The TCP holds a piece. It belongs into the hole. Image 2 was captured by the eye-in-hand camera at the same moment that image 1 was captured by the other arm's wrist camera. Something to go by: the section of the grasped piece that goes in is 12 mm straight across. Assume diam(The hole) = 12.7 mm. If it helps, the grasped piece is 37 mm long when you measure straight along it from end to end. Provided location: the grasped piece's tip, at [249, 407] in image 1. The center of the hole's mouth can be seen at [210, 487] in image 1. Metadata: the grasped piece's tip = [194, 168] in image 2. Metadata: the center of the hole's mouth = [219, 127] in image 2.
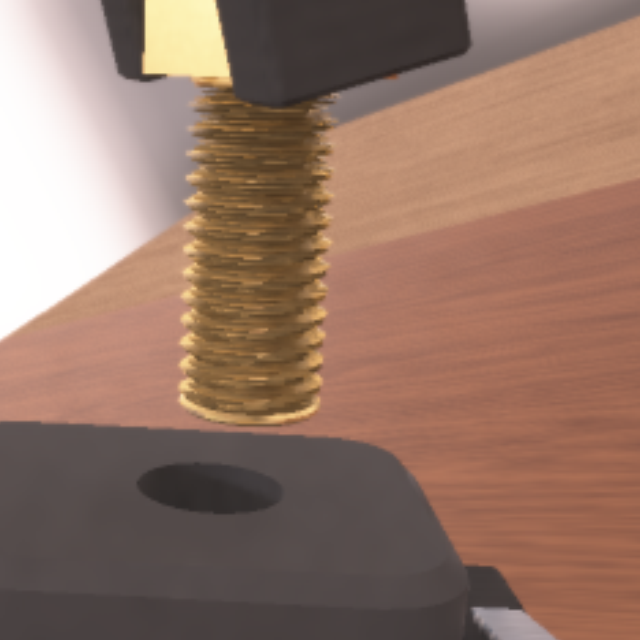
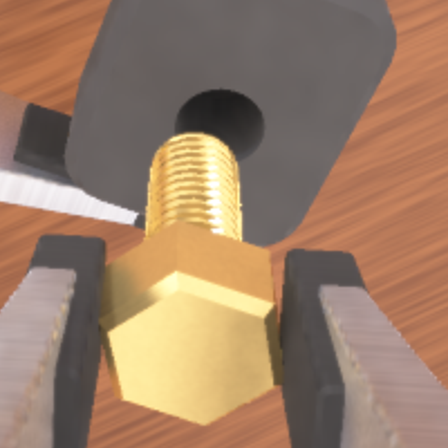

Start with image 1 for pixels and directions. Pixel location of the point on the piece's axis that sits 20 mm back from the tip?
[260, 164]

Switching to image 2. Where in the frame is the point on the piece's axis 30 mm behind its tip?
[192, 313]

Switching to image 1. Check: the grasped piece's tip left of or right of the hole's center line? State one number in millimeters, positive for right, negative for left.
2.8

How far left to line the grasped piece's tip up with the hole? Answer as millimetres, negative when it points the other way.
2.8

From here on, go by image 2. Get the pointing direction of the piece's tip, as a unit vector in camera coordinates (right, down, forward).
[0.07, -0.46, 0.88]

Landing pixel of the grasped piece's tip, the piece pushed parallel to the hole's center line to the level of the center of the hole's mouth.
[194, 135]

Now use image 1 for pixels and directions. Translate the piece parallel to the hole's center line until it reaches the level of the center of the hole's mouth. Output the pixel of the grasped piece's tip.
[242, 499]

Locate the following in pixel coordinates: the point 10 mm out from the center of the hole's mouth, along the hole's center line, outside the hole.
[218, 375]

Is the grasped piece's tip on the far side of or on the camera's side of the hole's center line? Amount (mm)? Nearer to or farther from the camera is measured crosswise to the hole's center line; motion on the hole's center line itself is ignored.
camera's side, 2.6 mm

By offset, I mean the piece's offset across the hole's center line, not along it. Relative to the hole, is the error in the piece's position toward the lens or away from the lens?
Toward the lens
